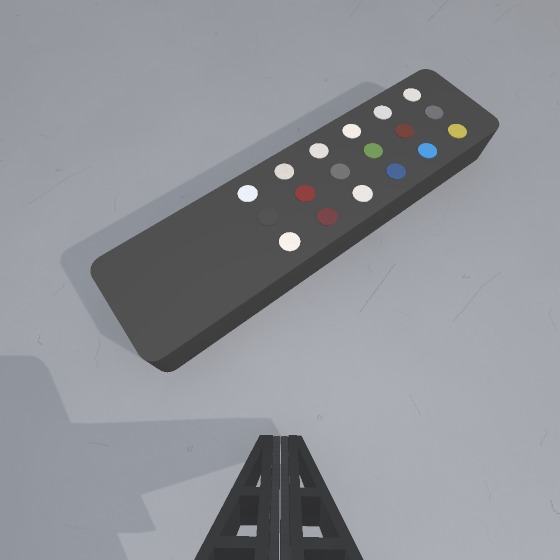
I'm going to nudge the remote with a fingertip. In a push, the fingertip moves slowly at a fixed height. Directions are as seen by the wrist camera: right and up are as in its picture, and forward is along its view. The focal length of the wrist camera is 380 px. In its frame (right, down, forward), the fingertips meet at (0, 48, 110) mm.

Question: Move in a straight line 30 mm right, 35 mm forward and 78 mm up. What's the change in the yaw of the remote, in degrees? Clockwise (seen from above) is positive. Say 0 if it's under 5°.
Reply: -7

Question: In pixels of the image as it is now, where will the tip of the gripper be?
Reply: (358, 201)

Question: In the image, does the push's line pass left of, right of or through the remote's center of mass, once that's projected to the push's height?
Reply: Right of it

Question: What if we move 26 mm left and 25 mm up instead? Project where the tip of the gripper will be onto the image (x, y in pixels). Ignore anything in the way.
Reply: (190, 359)
